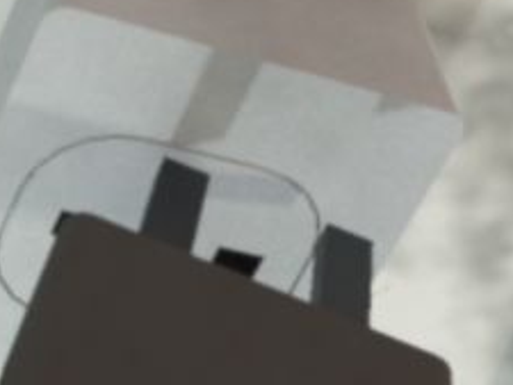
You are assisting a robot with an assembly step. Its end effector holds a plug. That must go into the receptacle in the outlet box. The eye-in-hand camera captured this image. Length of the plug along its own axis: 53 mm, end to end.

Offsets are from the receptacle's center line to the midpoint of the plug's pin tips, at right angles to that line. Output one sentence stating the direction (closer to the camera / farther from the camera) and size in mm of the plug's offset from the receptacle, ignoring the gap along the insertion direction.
The plug is 9.5 mm closer to the camera.
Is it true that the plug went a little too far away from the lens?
No
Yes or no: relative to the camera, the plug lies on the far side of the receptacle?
No
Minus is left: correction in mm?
-13.8 mm
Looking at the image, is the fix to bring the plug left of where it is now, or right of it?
The fix is to bring it left.
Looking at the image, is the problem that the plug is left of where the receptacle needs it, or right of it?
It's right of it.
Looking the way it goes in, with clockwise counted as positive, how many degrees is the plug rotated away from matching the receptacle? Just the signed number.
-2
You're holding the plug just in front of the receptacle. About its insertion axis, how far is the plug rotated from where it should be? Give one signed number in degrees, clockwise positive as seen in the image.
-2°
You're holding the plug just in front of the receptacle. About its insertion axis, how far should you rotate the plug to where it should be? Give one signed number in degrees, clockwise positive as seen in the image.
+2°
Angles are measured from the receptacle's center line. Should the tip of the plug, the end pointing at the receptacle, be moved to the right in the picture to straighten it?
No
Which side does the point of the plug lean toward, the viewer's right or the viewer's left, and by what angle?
The viewer's right, 13°
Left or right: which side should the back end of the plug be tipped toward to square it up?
Right
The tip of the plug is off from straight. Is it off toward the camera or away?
away
